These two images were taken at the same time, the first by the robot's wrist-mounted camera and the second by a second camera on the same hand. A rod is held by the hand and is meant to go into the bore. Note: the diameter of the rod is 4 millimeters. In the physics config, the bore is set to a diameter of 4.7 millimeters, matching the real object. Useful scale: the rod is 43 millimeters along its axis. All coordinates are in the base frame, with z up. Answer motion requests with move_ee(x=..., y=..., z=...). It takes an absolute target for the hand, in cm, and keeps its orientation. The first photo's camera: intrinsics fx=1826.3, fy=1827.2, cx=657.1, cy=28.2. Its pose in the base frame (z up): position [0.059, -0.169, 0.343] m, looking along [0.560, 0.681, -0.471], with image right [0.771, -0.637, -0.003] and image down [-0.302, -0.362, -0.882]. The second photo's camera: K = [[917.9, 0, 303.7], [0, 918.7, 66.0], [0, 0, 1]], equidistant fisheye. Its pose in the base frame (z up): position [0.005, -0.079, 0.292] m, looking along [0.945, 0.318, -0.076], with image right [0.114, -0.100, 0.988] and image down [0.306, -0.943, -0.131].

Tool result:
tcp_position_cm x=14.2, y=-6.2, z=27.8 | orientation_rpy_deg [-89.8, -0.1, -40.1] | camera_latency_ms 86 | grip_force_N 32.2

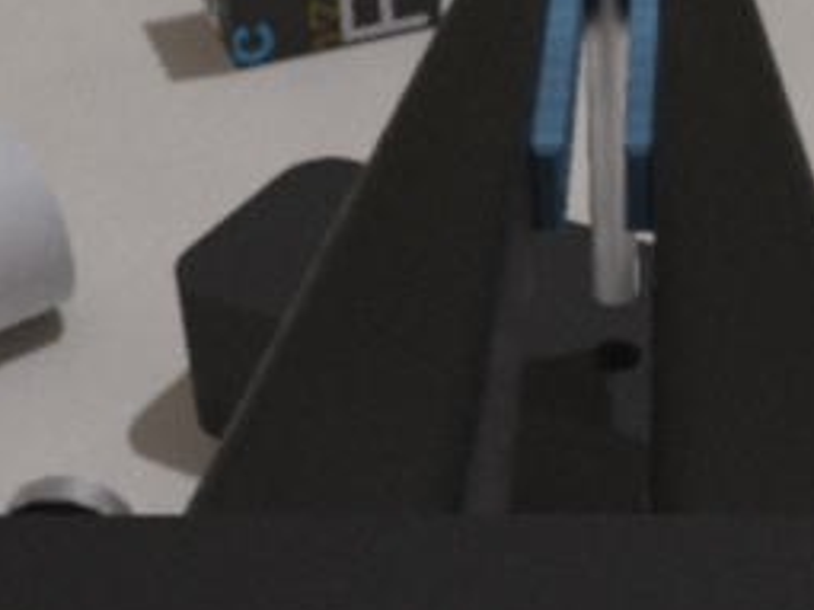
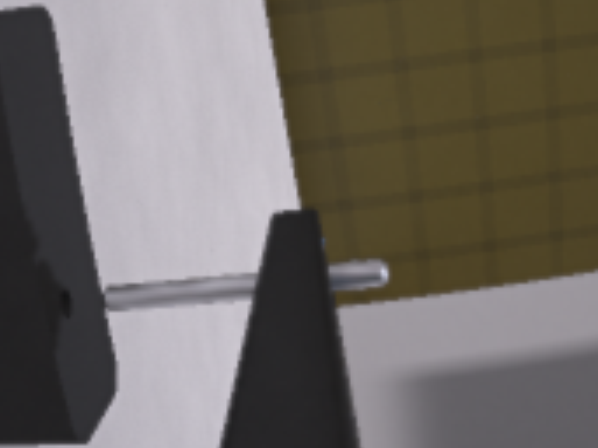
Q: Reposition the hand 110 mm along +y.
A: move_ee(x=14.2, y=4.8, z=27.8)
